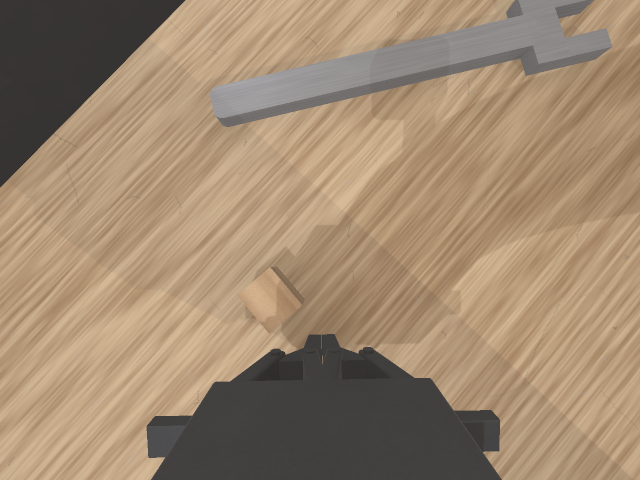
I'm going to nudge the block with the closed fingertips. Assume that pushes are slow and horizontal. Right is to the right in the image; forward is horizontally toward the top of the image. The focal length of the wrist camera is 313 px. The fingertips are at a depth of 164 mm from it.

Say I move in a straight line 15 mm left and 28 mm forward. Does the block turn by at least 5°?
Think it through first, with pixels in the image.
The push goes from [321, 351] to [293, 297].
In the image, it goes mostly up.
The center of mass is at [273, 297].
The push's line passes right of the center of mass.
Pushing up, right of the center of mass, turns it counterclockwise.
Answer: Yes

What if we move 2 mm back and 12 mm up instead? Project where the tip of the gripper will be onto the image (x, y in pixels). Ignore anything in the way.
[322, 362]

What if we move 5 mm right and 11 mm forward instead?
[331, 329]

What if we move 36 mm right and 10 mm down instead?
[387, 346]
